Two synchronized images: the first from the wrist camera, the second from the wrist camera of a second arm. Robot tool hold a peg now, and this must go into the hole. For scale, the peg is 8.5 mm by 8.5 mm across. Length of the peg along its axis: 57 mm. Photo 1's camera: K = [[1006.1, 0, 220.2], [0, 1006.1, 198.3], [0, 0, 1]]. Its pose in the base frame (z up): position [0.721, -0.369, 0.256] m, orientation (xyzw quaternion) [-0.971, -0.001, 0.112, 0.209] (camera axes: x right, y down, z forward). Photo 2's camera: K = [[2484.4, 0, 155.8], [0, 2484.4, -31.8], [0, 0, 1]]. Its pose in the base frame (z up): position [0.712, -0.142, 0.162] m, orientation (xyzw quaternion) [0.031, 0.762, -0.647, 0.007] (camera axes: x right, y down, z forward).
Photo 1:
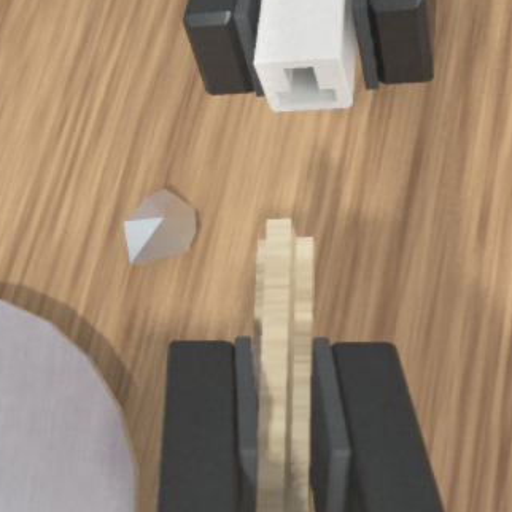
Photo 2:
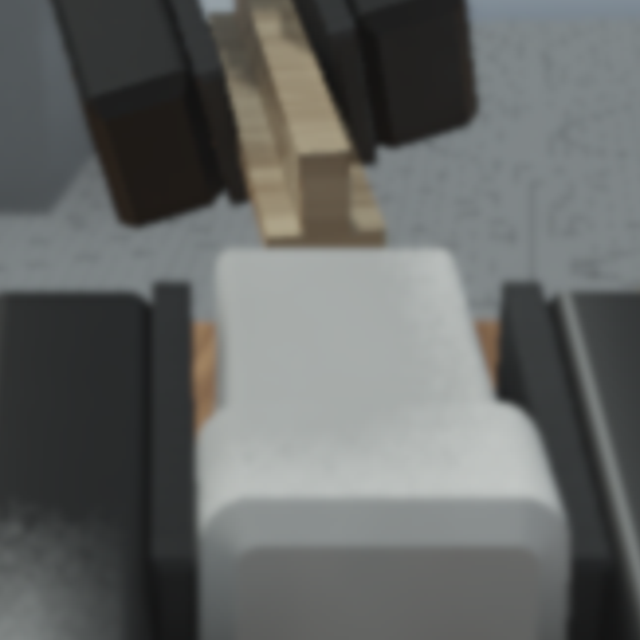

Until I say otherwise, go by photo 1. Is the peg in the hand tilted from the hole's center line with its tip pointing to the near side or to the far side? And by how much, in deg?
0°
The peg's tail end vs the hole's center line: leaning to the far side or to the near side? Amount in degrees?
0°
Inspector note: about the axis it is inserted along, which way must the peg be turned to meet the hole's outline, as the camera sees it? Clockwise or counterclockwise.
counterclockwise
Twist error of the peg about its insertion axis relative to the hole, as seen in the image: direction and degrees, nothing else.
clockwise 3°
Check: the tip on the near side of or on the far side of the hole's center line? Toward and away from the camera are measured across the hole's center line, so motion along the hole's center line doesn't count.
Far side
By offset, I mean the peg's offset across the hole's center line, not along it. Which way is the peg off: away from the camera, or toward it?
away
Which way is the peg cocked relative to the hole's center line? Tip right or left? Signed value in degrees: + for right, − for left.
-3
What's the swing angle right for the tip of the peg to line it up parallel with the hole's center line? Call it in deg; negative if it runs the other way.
+3
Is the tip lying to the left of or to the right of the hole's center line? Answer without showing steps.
Left
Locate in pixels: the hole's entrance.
(303, 86)
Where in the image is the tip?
(283, 231)
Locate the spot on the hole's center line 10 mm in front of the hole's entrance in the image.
(299, 136)
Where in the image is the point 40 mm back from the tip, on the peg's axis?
(274, 499)
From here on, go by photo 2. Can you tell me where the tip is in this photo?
(326, 208)
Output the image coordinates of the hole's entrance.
(333, 356)
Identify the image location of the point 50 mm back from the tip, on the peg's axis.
(259, 12)
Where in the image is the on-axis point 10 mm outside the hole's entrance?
(322, 289)
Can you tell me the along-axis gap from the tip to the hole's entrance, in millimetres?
26.5 mm
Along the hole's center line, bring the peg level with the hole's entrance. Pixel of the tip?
(355, 373)
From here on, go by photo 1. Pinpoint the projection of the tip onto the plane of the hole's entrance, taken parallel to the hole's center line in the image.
(297, 90)
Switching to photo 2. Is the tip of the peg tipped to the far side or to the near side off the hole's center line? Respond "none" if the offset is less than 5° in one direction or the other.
none
